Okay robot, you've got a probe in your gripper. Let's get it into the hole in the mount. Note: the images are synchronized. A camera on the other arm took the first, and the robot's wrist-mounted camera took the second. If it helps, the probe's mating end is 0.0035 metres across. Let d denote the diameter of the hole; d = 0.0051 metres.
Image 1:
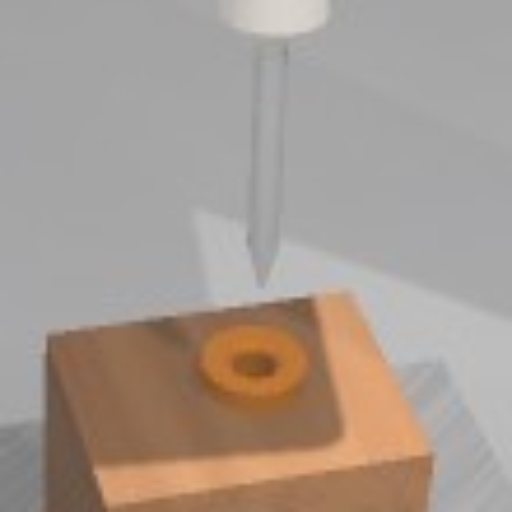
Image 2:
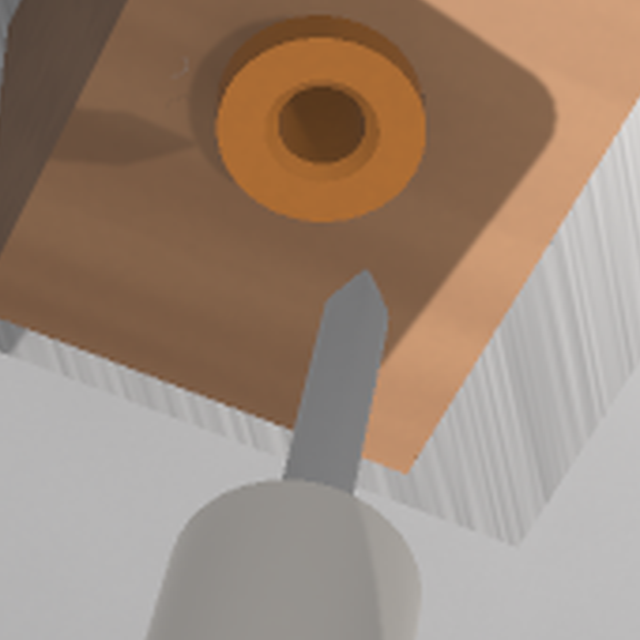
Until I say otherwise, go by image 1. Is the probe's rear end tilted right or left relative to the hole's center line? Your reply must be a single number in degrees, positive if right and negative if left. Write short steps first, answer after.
Tip at x=261, y=287
30 mm back along its center line: x=272, y=37
If it were straight, that would be at x=280, y=61
The difference has a component of 9.9 px left
At about 9.63 px/mm, that's 9.9 / 9.63 = 1.0 mm
Its rear end leans asin(1.0 / 30) = 2° that way, so its tip points right
Final answer: -2

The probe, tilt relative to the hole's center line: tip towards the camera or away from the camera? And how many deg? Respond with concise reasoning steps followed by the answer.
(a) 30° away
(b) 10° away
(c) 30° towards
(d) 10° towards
If it were straight, the probe would be seen about 51° from end-on
It's seen about 61° from end-on
Its rear end leans 61 - 51 = 10° away from the camera, so its tip points towards the camera
Final answer: d

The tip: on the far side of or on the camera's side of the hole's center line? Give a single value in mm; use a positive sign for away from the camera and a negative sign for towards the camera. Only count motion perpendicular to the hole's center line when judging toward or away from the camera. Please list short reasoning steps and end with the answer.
Image 1: tip at x=261, y=287, hole at x=254, y=359
Image 2: tip at x=365, y=274, hole at x=322, y=131
Let g be the gap along the axis, d the offset away from image 1's camera, and s the offset to the right in image 1
s ≈ 0.1 mm
In image 1 it looks 8.0 mm out along the axis: 0.76 g + 0.65 d = 8.0
In image 2 it looks 7.8 mm out along the axis: 0.48 g - 0.67 d - 0.57 s = 7.8
Solving: g = 12.7 mm, d = -2.6 mm
Final answer: -2.6

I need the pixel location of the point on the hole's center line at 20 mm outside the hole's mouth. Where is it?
x=265, y=221

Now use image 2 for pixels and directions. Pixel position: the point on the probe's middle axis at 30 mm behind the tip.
x=302, y=557

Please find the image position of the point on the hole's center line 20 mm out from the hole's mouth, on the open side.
x=334, y=316

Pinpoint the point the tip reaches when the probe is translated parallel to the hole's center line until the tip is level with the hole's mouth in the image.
x=355, y=159

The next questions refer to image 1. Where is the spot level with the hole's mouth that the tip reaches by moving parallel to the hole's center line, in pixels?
x=254, y=375

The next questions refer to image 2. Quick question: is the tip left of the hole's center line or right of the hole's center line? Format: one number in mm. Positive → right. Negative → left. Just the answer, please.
1.8

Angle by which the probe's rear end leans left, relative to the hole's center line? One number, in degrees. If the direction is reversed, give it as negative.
8

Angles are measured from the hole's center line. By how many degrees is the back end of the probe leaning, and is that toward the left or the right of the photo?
8°, toward the left.
